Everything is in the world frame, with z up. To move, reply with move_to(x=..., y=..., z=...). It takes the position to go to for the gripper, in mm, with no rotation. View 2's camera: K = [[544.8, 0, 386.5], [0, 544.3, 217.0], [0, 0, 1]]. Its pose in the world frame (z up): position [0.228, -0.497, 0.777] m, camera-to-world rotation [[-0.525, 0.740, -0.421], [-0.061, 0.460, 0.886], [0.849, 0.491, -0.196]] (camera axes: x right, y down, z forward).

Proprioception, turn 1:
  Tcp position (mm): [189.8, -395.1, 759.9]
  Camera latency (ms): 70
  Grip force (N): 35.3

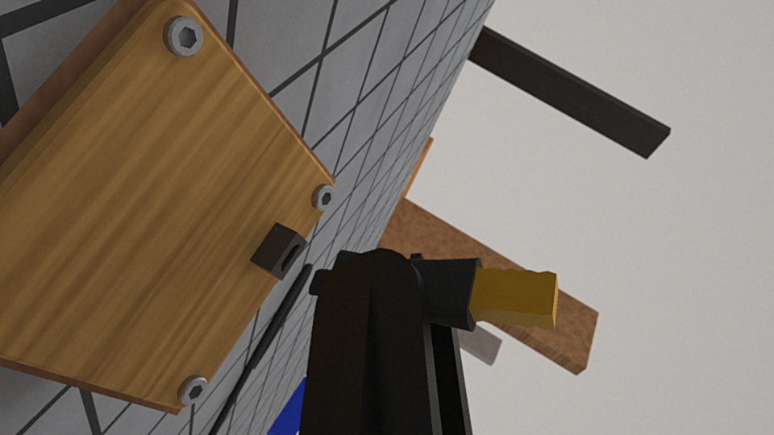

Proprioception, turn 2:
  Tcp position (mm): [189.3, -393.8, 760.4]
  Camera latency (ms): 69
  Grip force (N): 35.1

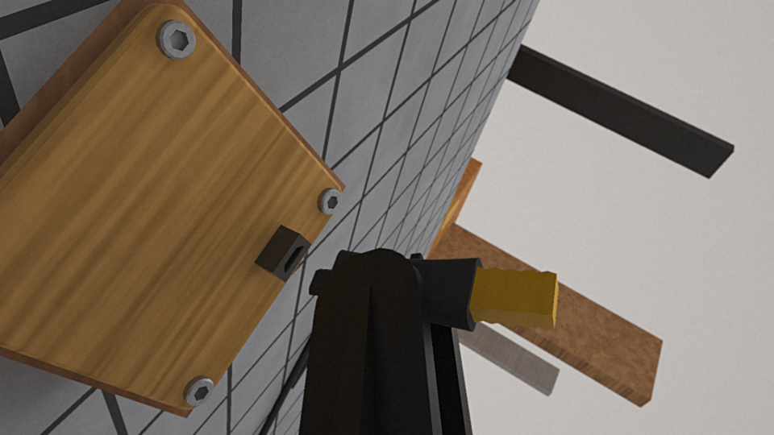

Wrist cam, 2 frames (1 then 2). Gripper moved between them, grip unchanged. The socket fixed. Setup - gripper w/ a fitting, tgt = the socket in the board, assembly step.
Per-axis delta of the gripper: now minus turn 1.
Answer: [-0.5, 1.3, 0.5]
